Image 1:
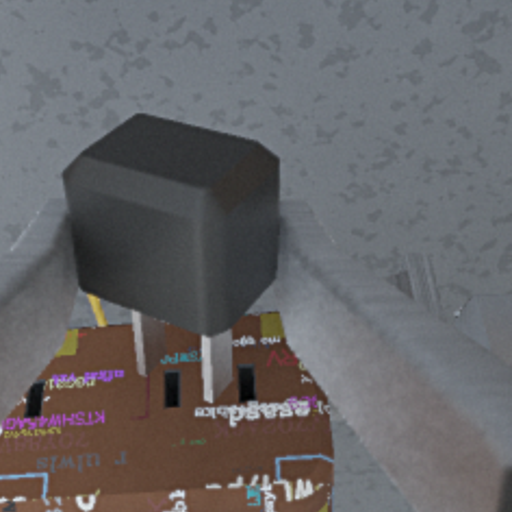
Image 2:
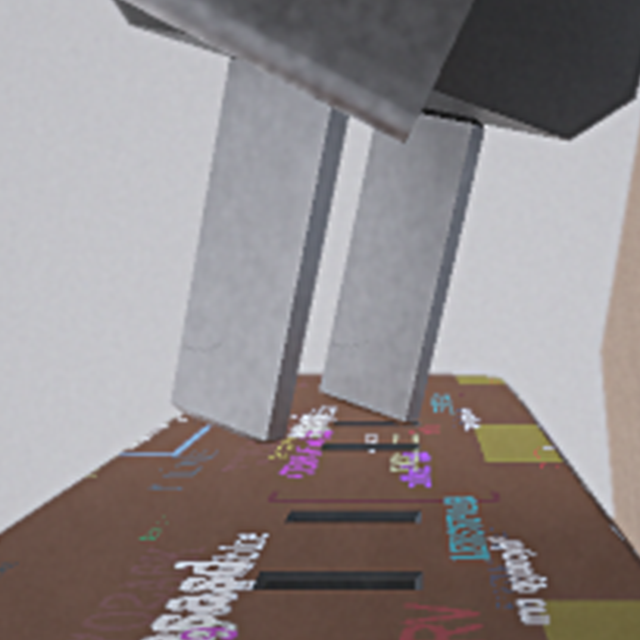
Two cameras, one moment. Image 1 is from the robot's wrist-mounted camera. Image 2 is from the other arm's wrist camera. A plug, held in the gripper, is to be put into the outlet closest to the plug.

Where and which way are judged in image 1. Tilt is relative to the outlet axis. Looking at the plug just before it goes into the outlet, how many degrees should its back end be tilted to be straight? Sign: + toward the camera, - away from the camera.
+12°

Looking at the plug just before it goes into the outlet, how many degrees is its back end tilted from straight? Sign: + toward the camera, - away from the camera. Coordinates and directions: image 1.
-12°

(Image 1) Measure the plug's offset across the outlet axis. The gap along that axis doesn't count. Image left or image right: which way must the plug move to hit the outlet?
Image right

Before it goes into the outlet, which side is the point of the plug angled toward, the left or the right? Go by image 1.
It's angled toward the left.

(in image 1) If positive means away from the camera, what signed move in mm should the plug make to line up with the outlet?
+2 mm

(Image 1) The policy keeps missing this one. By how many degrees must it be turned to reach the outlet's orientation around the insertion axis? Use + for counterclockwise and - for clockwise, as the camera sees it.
32°

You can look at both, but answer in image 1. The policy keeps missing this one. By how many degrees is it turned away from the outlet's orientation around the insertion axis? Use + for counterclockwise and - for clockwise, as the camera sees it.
-32°

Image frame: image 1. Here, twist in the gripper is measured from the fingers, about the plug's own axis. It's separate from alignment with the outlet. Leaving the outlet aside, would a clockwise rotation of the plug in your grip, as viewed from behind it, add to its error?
Yes

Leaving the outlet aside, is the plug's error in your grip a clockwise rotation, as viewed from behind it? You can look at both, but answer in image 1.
Yes

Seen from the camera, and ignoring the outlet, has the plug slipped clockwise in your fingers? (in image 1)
Yes
